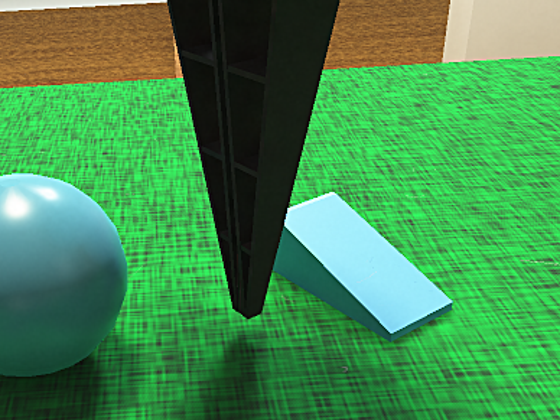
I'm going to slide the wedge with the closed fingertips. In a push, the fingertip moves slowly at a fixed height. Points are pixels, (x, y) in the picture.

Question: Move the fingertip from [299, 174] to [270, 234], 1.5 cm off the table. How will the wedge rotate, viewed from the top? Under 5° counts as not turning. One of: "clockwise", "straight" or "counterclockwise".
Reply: counterclockwise

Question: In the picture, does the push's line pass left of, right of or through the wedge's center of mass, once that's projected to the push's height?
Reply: Left of it

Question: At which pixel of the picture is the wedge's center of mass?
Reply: [342, 260]
